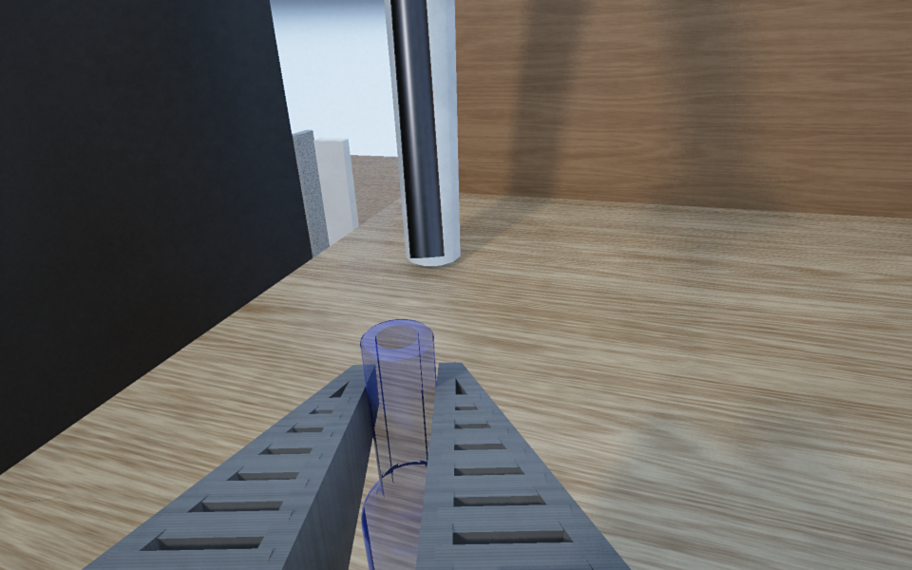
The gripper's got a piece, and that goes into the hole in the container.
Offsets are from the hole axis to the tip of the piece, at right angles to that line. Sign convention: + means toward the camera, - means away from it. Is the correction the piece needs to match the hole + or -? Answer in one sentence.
The correction is +.
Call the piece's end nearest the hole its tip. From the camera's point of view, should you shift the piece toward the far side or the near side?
The near side
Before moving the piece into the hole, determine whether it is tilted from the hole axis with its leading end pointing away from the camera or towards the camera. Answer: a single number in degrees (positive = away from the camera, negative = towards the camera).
-21
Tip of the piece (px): (427, 257)
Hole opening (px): (396, 336)
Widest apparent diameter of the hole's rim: 44 px
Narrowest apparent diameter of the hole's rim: 23 px
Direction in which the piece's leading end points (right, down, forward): [0.07, 0.99, 0.09]
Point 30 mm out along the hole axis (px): (377, 138)
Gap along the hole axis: 8.0 mm
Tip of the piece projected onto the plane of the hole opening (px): (429, 298)
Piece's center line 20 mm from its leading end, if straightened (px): (419, 136)
